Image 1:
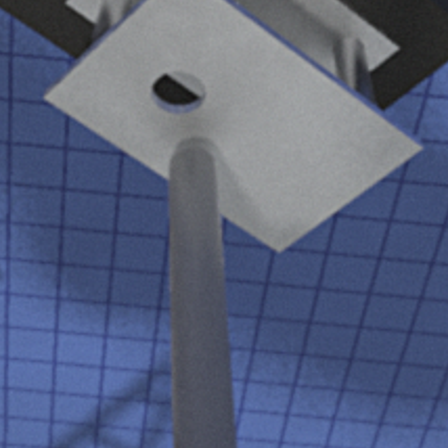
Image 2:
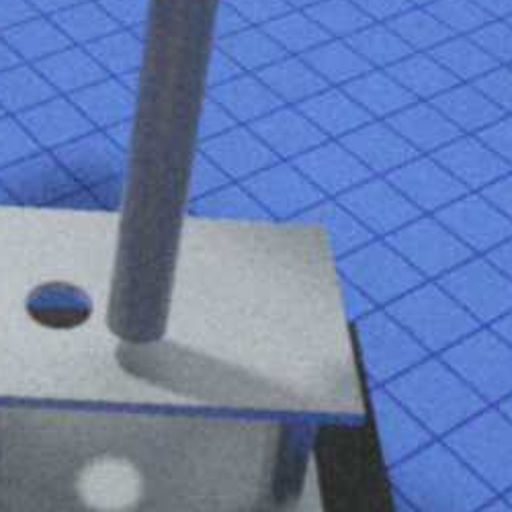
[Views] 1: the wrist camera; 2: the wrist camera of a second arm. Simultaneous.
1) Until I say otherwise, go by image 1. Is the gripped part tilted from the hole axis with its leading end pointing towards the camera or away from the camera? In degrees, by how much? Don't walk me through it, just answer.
2 degrees away

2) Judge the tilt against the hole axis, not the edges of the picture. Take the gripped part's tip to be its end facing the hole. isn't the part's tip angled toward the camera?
no

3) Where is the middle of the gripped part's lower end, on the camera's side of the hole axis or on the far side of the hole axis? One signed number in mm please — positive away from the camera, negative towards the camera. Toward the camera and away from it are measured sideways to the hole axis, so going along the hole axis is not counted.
+9.5

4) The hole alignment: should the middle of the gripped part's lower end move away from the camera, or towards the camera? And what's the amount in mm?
9.5 mm towards

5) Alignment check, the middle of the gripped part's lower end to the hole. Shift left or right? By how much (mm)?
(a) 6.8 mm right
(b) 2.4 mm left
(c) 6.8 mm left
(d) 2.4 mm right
b

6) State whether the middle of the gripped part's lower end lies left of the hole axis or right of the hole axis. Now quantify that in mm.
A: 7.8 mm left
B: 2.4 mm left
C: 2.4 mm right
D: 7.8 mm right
C

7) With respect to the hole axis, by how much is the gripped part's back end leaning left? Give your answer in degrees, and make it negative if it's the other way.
-3

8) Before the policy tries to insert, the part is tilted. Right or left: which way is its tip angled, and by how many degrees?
Left, 3 degrees
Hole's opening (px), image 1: [178, 92]
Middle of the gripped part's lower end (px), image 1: [192, 166]
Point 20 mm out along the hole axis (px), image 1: [171, 204]
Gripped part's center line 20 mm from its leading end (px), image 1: [197, 283]
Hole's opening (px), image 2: [59, 304]
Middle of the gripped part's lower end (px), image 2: [136, 322]
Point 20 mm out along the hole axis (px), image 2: [73, 159]
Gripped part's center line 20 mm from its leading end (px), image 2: [159, 163]
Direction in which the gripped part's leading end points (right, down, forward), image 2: [-0.10, 0.89, 0.44]
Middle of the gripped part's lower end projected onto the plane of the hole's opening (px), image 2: [133, 349]
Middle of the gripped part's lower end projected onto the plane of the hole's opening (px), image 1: [193, 146]

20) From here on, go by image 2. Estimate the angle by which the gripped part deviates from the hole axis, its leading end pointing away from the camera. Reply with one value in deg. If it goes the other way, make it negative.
-4
